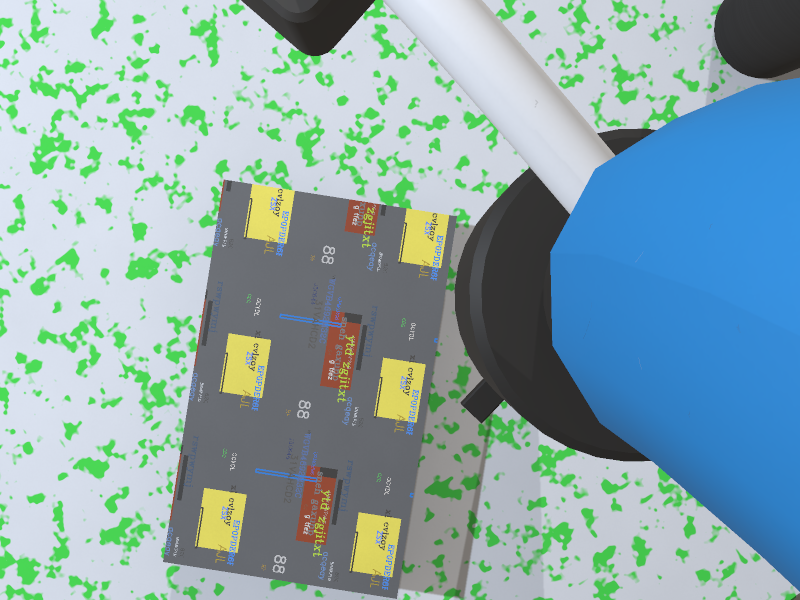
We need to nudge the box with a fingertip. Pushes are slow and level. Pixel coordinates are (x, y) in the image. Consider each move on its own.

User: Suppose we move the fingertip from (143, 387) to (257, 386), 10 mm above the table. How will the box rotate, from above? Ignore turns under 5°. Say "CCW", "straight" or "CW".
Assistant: straight

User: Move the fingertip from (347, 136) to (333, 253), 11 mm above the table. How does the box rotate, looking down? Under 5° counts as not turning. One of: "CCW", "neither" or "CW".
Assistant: neither

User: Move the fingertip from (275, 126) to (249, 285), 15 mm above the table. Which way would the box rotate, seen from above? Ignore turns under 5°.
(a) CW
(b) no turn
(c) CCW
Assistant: c

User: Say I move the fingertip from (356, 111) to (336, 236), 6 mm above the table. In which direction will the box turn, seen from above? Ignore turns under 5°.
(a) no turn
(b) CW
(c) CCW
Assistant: a

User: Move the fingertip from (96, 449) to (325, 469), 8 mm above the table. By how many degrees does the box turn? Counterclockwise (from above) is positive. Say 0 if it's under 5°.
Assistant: 31

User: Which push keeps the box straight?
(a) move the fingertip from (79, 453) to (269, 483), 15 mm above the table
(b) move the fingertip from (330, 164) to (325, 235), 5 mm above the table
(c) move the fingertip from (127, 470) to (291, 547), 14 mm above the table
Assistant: (b)
